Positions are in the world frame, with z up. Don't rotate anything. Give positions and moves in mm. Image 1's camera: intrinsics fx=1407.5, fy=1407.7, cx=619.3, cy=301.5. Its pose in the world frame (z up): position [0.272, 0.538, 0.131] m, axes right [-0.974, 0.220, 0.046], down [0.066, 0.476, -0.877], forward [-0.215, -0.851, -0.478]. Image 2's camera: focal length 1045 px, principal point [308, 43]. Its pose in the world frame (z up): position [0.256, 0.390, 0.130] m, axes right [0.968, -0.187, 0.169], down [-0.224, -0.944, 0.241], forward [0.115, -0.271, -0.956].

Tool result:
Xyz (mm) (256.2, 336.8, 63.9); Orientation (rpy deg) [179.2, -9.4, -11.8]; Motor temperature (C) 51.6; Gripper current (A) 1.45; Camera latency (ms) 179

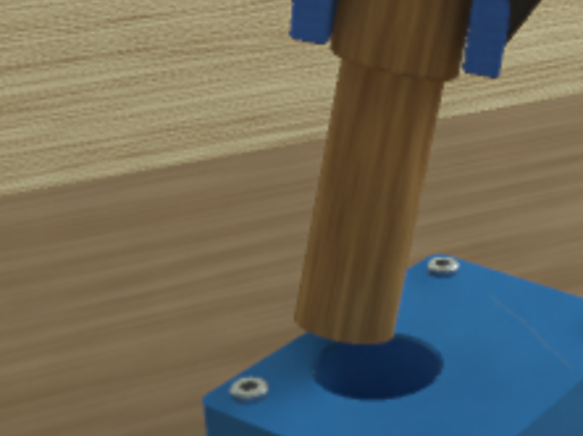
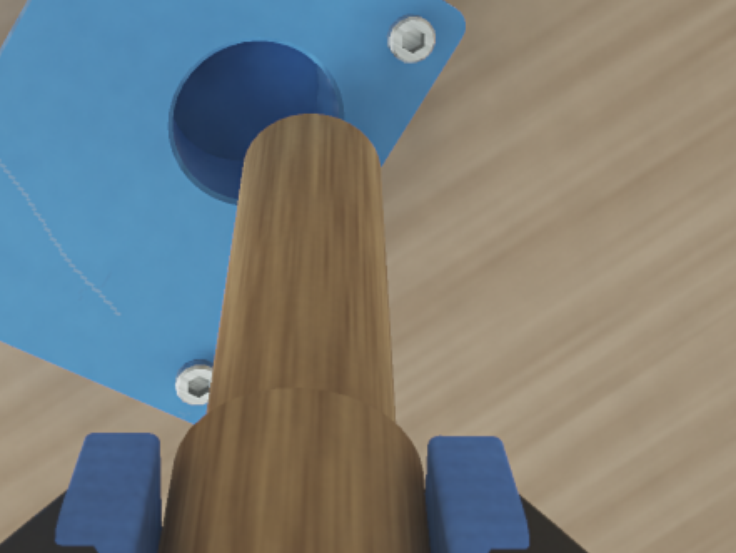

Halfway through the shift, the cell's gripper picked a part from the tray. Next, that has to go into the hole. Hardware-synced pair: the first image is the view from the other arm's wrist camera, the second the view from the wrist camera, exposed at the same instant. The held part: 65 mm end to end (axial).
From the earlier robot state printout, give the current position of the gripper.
(256.2, 336.8, 63.9)
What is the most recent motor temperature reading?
51.6 C
